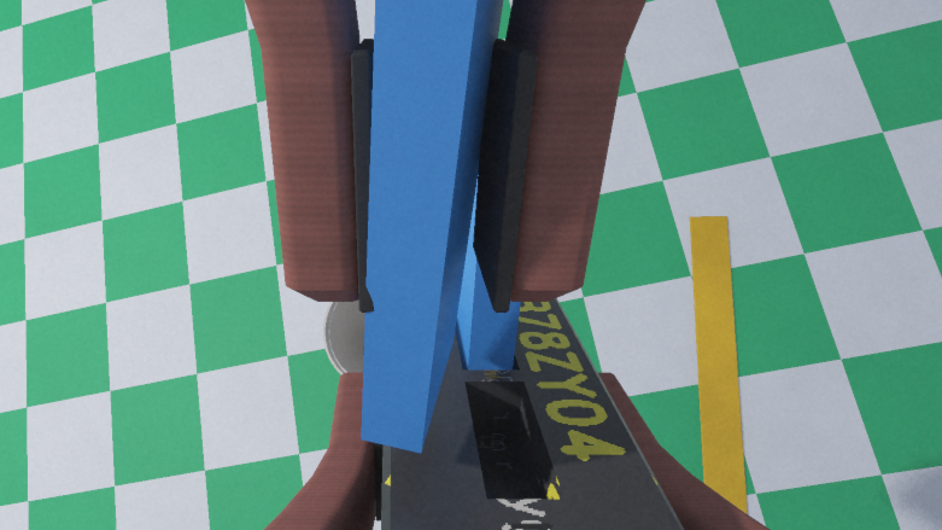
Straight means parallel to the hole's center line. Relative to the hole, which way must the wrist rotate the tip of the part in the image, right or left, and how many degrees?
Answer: Right, 4 degrees

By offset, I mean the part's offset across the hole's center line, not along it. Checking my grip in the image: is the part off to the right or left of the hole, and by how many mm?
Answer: Left, 10.2 mm

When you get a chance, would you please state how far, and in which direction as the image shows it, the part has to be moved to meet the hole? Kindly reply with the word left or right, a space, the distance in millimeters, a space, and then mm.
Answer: right 10.2 mm

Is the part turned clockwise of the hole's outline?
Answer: Yes.

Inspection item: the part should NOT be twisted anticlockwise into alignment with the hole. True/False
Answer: False

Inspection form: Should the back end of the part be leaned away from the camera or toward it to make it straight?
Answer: The back end should be leaned 6° away from the camera.

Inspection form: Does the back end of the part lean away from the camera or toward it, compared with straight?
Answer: The back end leans 6° toward the camera.

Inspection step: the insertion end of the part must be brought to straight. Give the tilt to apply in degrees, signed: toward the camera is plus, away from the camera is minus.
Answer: 6°

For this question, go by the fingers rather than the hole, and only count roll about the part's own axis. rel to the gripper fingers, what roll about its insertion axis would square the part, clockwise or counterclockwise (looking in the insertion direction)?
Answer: counterclockwise
